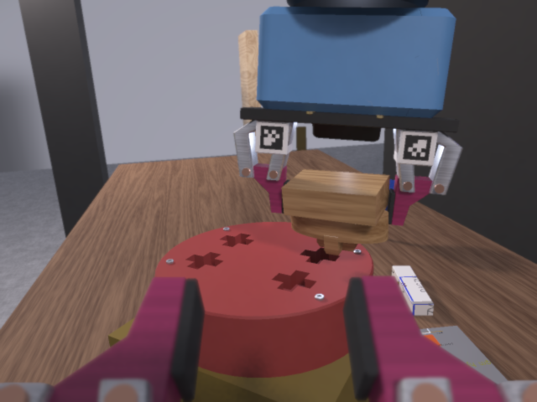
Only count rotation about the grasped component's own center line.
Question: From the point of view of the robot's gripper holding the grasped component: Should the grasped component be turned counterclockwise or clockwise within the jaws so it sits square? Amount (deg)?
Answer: Counterclockwise, 15°
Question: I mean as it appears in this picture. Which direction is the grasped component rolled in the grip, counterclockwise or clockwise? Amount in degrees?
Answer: Clockwise, 15°
